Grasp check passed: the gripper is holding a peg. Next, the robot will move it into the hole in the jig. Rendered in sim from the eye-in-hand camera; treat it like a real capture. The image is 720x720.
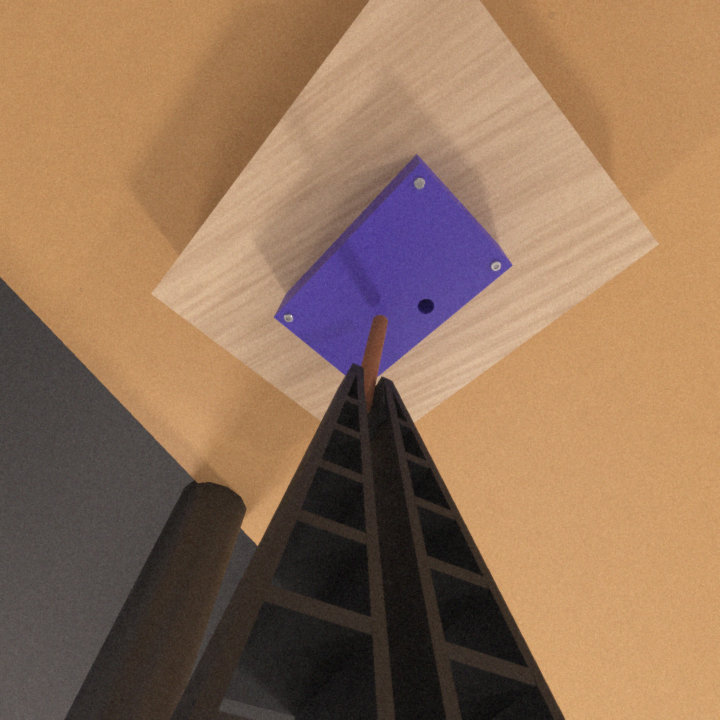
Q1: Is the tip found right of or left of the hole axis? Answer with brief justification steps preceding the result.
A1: Tip at (380, 321), hole at (425, 306)
Gap along the axis ≈ 7.6 mm
Pushed straight in, it lands at (380, 314)
Its miss has a component of 45.6 px left
Scale that way ≈ 2.05 px/mm
Offset = 45.6 / 2.05 = 22.2 mm
Final answer: left
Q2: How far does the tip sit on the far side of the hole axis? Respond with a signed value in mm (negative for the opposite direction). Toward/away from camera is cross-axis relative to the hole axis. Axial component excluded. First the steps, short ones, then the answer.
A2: Tip at (380, 321), hole at (425, 306)
Gap along the axis ≈ 7.6 mm
Pushed straight in, it lands at (380, 314)
Its miss has a component of 5.8 px away from the camera
Scale that way ≈ 1.86 px/mm
Offset = 5.8 / 1.86 = 3.1 mm
Final answer: +3.1
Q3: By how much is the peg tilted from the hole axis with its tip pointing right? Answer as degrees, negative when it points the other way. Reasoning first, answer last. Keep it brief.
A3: Tip at (380, 321)
50 mm back along its center line: (365, 387)
If it were straight, that would be at (376, 380)
The difference has a component of 12.2 px left
At about 2.58 px/mm, that's 12.2 / 2.58 = 4.7 mm
Its rear end leans asin(4.7 / 50) = 5° that way, so its tip points right
Final answer: +5
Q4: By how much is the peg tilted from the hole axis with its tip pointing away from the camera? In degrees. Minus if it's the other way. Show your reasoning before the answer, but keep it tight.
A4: Tip at (380, 321)
50 mm back along its center line: (365, 387)
If it were straight, that would be at (376, 380)
The difference has a component of 7.4 px away from the camera
At about 2.14 px/mm, that's 7.4 / 2.14 = 3.5 mm
Its rear end leans asin(3.5 / 50) = 4° that way, so its tip points towards the camera
Final answer: -4
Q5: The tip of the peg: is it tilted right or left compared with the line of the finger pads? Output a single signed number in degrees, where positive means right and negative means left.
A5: +4
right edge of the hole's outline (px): (434, 305)
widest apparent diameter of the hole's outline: 17 px
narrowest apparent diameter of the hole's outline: 15 px
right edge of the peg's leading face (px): (387, 321)
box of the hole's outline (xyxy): [417, 298, 434, 313]
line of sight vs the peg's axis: 32 deg
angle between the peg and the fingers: 11 deg
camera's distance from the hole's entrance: 21.9 cm
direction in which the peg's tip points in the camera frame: [0.15, -0.58, 0.80]
